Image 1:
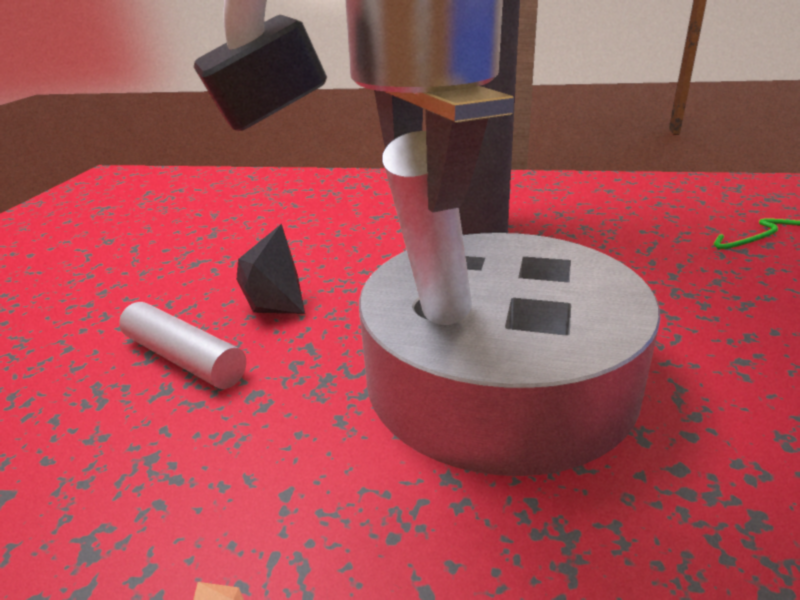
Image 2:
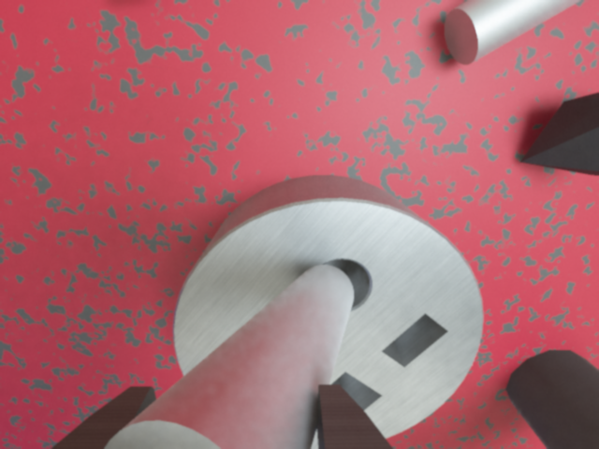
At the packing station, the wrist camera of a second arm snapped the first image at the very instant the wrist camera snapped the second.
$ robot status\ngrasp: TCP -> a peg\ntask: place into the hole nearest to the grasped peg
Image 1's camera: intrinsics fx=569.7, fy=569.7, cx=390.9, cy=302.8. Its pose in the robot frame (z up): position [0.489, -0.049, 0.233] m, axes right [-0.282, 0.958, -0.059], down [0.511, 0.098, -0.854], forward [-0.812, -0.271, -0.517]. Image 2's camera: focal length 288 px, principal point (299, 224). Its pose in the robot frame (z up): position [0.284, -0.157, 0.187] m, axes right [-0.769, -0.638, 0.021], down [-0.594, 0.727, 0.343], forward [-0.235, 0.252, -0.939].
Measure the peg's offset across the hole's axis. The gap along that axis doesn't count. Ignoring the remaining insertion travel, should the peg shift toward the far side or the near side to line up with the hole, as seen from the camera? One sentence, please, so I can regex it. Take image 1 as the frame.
It should shift toward the far side.
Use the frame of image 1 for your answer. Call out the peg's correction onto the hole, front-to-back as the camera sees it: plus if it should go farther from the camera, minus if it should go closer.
+7.9 mm
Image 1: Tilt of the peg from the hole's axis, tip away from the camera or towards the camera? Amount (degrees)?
Away, 23°
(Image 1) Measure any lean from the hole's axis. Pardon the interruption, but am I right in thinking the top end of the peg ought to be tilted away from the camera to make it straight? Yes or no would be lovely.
Yes
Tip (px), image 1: (446, 304)
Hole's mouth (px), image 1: (440, 305)
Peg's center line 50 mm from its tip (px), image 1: (434, 245)
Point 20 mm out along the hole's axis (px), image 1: (439, 275)
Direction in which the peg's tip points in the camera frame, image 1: [0.19, 0.58, 0.79]
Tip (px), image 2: (324, 292)
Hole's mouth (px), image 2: (340, 287)
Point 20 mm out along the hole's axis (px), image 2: (347, 311)
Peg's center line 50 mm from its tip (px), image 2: (296, 337)
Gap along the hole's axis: 5.7 mm
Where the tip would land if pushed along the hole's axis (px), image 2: (323, 286)
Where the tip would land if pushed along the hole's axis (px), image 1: (446, 312)
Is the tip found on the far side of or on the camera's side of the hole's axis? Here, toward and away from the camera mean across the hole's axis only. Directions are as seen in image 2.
Camera's side
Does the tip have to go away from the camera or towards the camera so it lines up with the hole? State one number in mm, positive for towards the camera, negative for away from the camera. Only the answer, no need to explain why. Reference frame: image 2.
-2.4
